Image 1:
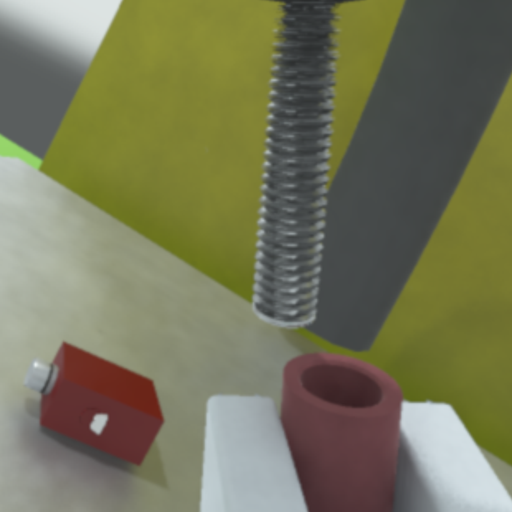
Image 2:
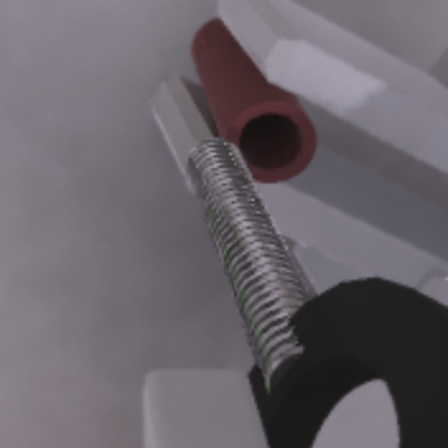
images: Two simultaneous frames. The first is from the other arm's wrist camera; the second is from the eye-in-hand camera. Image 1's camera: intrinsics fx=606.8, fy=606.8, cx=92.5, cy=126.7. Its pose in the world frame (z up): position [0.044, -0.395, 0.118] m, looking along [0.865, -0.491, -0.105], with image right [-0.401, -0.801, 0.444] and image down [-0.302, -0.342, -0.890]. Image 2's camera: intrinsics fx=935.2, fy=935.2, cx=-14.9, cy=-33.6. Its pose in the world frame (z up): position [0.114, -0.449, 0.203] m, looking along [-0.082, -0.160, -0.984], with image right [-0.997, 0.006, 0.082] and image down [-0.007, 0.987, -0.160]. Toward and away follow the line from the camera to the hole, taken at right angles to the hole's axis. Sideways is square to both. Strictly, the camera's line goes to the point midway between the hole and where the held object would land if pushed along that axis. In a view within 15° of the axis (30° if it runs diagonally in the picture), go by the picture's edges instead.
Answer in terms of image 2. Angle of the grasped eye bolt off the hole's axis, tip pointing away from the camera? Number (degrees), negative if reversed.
-2
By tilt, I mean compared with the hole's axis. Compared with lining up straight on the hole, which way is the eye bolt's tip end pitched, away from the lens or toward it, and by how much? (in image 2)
Toward the lens, 2°
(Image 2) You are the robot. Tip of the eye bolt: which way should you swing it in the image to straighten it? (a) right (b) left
a
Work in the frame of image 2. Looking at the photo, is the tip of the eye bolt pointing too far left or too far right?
It's pointing too far left.
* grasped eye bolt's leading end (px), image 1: [283, 312]
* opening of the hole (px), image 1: [340, 382]
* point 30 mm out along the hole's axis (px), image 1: [366, 34]
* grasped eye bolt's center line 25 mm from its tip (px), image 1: [305, 49]
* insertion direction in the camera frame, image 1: [0.00, 0.99, 0.16]
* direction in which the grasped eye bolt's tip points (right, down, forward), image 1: [-0.01, 0.98, 0.21]
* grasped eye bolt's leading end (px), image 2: [213, 161]
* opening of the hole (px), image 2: [271, 143]
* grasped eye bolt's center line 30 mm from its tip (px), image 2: [295, 355]
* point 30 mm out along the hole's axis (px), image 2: [352, 315]
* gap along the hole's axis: 4 mm
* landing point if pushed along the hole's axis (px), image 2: [208, 146]
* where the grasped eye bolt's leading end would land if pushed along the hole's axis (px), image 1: [281, 348]
